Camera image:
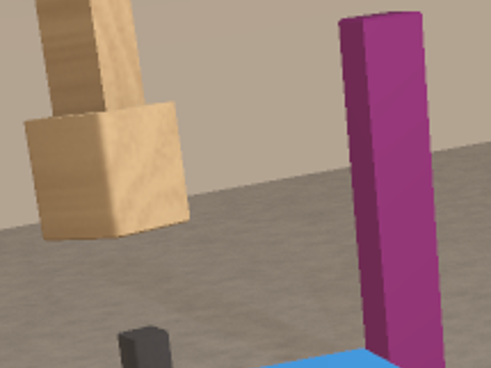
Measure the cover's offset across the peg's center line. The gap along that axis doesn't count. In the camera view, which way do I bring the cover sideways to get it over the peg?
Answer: To the right
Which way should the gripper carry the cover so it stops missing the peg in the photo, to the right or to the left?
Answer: It should carry it to the right.
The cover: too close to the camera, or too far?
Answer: Too far
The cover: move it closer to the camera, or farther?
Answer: Closer
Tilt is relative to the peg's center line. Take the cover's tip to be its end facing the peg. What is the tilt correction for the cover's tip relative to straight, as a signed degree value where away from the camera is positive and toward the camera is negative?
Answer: +4°
